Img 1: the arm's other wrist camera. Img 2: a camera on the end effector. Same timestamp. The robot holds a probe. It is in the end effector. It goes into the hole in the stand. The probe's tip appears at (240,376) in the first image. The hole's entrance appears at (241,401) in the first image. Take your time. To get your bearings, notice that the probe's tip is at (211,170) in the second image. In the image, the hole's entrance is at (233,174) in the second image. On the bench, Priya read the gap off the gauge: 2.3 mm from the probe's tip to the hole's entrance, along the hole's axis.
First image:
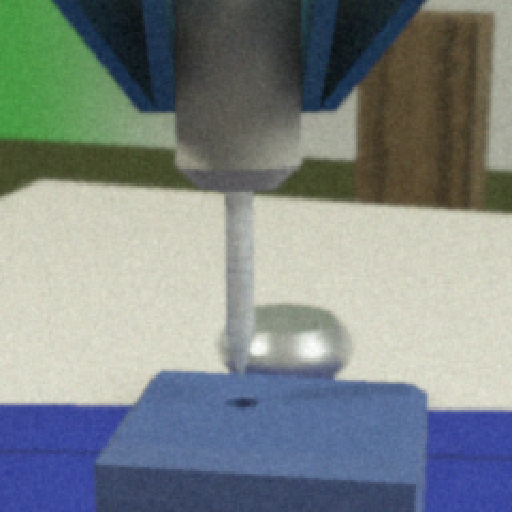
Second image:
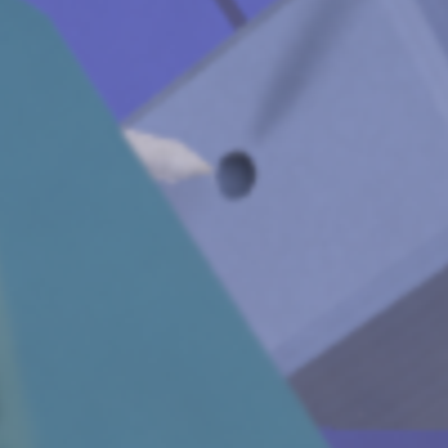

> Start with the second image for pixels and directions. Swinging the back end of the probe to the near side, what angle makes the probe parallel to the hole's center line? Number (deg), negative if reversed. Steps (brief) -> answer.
Leading end at (211,170)
10 mm back along its center line: (106,145)
If it were straight, that would be at (116,158)
The difference has a component of 11.7 px to the far side
At about 13.06 px/mm, that's 11.7 / 13.06 = 0.9 mm
Its back end leans asin(0.9 / 10) = 5° that way, so its leading end points to the near side
=> 5
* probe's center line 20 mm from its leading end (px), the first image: (238,147)
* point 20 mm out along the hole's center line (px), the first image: (240,177)
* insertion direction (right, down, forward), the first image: [0.00, 0.94, 0.33]
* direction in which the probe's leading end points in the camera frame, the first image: [0.01, 0.97, 0.22]
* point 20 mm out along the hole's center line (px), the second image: (38,149)
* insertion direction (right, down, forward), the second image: [0.66, 0.11, 0.75]
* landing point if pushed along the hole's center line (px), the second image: (231,173)
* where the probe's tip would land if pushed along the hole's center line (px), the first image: (241,400)
